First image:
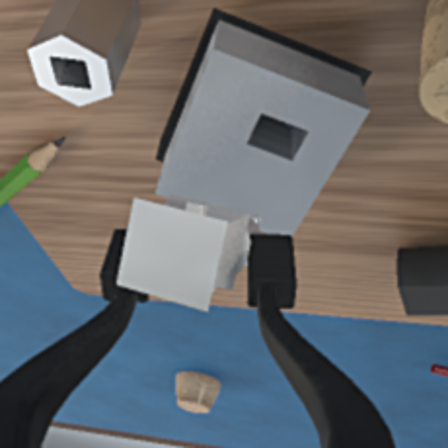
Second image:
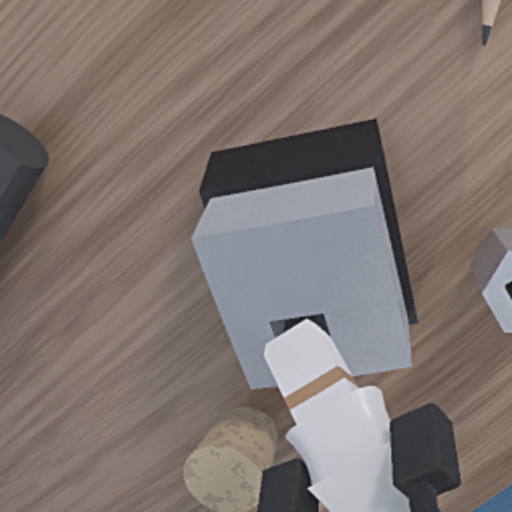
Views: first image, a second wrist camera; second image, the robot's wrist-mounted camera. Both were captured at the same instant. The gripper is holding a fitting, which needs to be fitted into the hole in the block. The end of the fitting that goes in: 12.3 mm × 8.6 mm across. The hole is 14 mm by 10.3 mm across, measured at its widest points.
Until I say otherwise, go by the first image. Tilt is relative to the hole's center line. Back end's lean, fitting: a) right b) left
b
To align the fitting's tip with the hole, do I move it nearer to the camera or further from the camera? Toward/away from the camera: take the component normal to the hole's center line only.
Nearer
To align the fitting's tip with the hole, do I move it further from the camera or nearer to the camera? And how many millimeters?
13 mm nearer
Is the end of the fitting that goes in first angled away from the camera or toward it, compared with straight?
away
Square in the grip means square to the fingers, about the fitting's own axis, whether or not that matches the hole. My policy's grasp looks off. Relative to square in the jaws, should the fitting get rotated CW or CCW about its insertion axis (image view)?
CCW
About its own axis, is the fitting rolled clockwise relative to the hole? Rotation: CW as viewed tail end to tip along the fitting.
No
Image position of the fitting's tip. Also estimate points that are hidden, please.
(235, 227)
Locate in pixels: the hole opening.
(277, 137)
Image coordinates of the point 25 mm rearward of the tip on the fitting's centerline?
(209, 237)
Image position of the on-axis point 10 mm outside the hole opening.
(277, 157)
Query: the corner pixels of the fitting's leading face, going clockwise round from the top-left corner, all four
(219, 209), (256, 218), (250, 245), (214, 235)
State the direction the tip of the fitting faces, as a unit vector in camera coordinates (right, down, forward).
[0.28, -0.04, 0.96]
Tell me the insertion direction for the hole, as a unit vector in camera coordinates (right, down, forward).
[0.09, -0.59, 0.80]
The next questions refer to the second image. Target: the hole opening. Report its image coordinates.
(301, 333)
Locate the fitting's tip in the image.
(293, 336)
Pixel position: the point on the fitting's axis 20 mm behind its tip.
(334, 417)
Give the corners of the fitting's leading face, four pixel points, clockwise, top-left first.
(266, 343), (306, 318), (319, 330), (280, 353)
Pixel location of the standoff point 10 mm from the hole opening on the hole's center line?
(297, 358)
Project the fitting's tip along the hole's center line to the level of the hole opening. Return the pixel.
(302, 277)
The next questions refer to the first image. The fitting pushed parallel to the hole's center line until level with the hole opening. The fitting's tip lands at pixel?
(238, 177)
